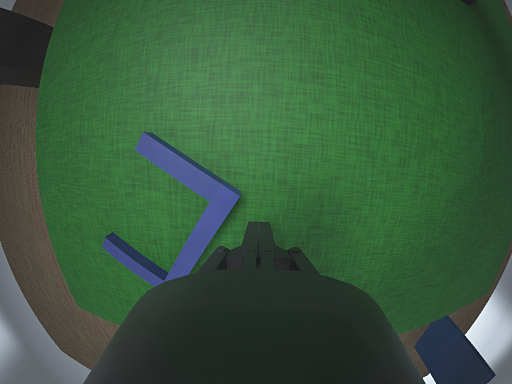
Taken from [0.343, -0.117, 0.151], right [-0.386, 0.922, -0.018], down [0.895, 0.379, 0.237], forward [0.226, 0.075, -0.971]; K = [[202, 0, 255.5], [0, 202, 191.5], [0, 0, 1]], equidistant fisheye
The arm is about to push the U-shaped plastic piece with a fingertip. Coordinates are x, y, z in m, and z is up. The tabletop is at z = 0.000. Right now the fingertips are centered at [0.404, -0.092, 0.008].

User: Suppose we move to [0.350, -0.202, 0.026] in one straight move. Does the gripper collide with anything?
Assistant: Yes

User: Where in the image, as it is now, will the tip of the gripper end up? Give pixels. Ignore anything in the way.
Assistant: [141, 110]

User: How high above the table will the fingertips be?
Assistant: 0.026 m
